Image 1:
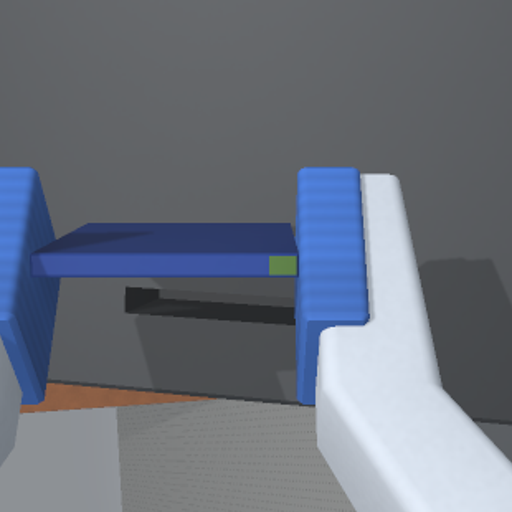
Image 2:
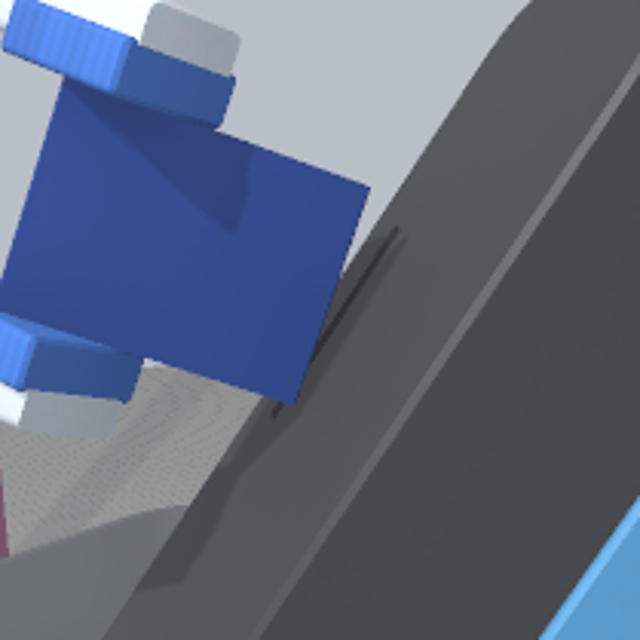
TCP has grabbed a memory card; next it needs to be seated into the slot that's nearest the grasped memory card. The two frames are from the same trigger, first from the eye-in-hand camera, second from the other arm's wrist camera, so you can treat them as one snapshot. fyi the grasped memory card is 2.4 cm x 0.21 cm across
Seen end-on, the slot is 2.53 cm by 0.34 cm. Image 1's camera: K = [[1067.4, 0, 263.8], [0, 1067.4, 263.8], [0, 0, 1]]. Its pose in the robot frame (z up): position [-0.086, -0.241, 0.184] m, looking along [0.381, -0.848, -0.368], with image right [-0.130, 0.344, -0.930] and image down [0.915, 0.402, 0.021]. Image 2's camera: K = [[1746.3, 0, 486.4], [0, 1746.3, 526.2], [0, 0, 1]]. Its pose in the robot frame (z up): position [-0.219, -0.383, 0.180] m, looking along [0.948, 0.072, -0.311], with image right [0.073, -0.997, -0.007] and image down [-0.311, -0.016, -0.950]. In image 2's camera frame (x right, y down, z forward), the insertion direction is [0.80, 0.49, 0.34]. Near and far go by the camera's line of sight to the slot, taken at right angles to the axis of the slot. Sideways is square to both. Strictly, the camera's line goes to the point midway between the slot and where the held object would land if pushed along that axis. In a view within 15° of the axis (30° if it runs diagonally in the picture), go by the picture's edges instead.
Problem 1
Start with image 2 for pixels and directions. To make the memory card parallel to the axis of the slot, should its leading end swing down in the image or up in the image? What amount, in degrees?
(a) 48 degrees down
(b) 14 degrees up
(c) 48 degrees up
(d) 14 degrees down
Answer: d

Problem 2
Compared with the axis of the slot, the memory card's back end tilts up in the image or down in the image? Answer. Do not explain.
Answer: down

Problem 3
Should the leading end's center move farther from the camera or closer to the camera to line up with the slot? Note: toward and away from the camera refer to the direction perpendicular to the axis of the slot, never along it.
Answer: farther

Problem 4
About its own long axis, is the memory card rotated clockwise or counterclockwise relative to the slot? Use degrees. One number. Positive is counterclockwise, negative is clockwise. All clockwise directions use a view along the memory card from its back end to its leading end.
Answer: 2

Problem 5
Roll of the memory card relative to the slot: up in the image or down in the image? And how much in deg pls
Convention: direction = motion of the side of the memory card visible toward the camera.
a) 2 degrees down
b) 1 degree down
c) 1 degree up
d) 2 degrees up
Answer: d

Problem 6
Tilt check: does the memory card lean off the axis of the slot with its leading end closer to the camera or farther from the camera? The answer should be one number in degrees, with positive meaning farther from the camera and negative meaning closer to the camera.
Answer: -1

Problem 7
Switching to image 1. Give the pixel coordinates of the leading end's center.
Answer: (189, 231)

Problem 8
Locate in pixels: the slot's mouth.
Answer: (221, 306)

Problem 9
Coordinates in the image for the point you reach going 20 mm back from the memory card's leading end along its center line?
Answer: (175, 250)

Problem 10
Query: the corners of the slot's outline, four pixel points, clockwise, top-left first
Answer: (125, 286), (323, 299), (322, 327), (124, 313)

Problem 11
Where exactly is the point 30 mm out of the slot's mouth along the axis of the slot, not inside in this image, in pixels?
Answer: (133, 355)

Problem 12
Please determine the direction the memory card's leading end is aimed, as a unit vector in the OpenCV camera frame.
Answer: [0.00, -0.13, 0.99]

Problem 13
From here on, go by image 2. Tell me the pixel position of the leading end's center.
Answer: (331, 296)

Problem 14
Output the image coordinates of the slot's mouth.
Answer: (334, 323)

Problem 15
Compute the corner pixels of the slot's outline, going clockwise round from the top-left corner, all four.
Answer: (395, 225), (400, 229), (273, 421), (270, 414)

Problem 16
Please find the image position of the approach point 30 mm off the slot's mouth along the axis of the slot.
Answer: (96, 170)

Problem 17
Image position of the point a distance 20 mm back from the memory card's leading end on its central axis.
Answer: (145, 233)

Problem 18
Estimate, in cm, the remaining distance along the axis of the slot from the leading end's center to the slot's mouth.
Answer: 0.39 cm

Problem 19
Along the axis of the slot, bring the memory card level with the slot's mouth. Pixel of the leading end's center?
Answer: (362, 316)

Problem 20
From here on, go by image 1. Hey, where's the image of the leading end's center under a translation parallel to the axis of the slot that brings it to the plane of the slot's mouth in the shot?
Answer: (199, 228)

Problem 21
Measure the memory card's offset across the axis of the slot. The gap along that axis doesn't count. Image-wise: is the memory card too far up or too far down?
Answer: Too far up

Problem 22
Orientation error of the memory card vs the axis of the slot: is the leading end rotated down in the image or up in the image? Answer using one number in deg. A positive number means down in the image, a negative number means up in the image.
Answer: -6

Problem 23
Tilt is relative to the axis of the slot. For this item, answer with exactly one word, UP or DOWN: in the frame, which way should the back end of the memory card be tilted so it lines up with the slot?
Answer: UP
